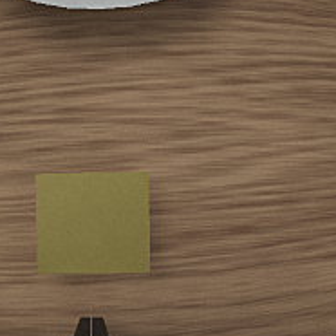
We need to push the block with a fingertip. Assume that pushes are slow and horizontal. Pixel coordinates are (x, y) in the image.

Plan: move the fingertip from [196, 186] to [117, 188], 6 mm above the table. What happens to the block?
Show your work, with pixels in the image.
In the image, it goes mostly left.
The center of mass is at [93, 220].
The push's line passes above the center of mass.
Pushing left, above the center of mass, turns it counterclockwise.
Answer: It slides, and turns counterclockwise by about 15° (seen from above).
